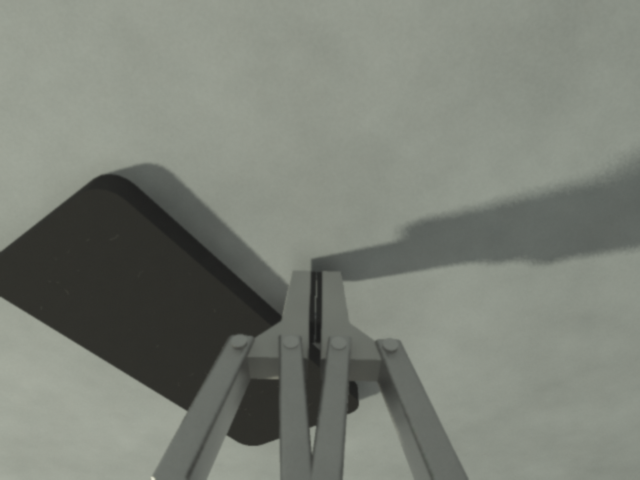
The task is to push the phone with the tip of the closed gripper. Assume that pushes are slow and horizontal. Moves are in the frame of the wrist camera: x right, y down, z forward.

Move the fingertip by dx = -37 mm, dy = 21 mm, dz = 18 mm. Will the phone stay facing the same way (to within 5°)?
Yes.

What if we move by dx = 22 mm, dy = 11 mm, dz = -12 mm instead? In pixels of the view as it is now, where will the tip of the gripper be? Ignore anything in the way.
(382, 317)

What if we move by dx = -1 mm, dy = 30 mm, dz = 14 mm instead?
(313, 354)
